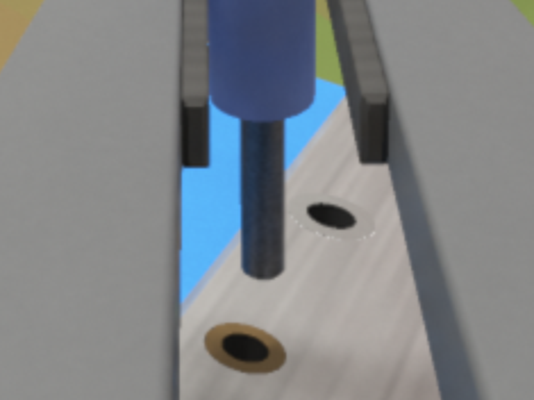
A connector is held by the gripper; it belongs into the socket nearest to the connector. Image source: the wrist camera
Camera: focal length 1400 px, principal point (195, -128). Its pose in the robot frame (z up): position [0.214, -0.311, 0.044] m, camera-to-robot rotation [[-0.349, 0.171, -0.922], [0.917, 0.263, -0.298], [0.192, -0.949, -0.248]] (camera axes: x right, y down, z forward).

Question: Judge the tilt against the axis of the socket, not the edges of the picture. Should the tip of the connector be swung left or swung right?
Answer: It should be swung left.
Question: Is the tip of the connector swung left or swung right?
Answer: It's swung right.
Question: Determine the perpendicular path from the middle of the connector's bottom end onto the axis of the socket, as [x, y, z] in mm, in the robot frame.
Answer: [-0.5, -0.1, 0.0]
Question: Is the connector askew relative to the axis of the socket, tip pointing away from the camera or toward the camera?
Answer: away
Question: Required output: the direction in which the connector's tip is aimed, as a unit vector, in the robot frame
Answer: [-0.16, 0.16, -0.97]
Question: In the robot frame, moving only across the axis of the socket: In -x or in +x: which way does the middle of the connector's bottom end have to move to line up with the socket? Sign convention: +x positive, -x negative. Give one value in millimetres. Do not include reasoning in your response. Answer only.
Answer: -0.5
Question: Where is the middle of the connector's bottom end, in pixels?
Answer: (263, 271)
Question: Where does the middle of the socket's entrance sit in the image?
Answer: (245, 348)
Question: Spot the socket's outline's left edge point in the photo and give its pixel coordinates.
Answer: (221, 341)
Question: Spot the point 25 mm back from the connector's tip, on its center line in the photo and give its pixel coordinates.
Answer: (261, 20)
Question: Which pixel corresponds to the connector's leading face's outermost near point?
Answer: (261, 281)
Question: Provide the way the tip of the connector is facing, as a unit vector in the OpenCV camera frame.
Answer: [0.02, 0.94, 0.34]
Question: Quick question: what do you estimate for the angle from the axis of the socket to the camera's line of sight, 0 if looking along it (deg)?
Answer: 57.7°
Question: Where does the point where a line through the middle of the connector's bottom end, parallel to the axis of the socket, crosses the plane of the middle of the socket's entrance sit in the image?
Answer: (244, 351)
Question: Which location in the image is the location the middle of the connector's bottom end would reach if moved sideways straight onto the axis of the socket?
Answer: (263, 268)
